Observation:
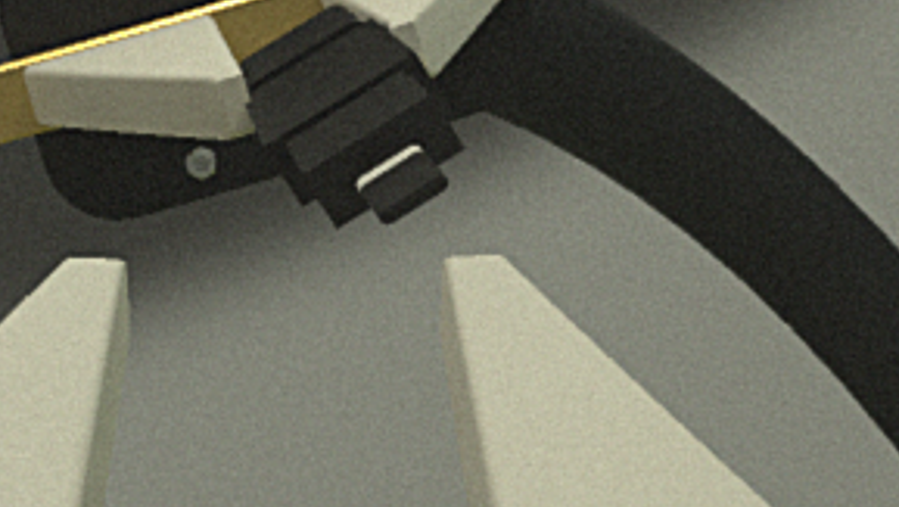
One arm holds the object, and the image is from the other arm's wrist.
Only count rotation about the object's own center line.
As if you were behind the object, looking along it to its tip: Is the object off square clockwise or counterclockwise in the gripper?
Clockwise
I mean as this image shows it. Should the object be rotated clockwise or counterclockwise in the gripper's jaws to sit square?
Clockwise
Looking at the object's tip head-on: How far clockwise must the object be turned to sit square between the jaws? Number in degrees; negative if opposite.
15
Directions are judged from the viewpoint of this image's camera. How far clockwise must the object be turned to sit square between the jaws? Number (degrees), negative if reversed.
15
